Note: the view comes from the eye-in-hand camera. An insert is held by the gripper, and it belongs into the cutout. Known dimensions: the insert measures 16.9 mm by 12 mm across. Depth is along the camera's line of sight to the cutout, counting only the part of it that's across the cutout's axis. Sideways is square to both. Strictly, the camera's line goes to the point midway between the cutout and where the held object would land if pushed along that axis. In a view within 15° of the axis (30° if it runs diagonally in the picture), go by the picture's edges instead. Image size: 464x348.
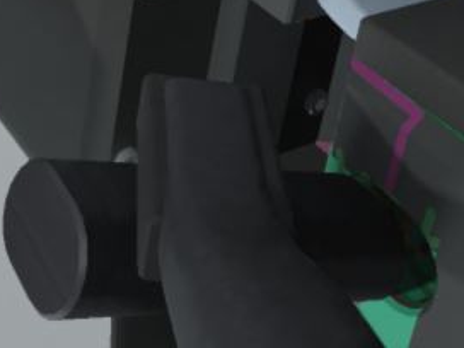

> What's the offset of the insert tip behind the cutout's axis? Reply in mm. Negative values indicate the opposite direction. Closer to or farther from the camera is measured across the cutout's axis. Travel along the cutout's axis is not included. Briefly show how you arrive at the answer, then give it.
Tip at (356, 234), cutout at (380, 243)
Gap along the axis ≈ 1.8 mm
Pushed straight in, it lands at (367, 231)
Its miss has a component of 7.5 px away from the viewer
Scale that way ≈ 4.9 px/mm
Offset = 7.5 / 4.9 = 1.5 mm
Answer: +1.5
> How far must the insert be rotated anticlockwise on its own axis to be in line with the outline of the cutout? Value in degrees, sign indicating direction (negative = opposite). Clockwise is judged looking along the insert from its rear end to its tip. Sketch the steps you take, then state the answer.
Across its tip, its midline runs from (339, 270) to (374, 199)
Matched to the cutout, that would run from (339, 270) to (374, 199)
So it's rolled about 0°
Answer: 0
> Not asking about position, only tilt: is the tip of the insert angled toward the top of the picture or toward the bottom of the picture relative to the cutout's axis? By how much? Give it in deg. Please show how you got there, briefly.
Tip at (356, 234)
30 mm back along its center line: (178, 235)
If it were straight, that would be at (160, 304)
The difference has a component of 57.5 px toward the top of the picture
At about 9.74 px/mm, that's 57.5 / 9.74 = 5.9 mm
Its rear end leans asin(5.9 / 30) = 11° that way, so its tip points toward the bottom of the picture
Answer: down, 11°
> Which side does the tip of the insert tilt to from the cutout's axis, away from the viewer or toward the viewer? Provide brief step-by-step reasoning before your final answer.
If it were straight, the insert would be seen about 52° from end-on
It's seen about 40° from end-on
Its rear end leans 52 - 40 = 12° toward the viewer, so its tip points away from the viewer
Answer: away
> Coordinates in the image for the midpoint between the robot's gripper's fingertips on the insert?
(185, 187)
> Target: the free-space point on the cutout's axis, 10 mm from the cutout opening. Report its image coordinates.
(320, 264)
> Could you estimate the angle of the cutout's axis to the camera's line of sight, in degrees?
51°
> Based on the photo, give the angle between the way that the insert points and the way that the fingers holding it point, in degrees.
63°
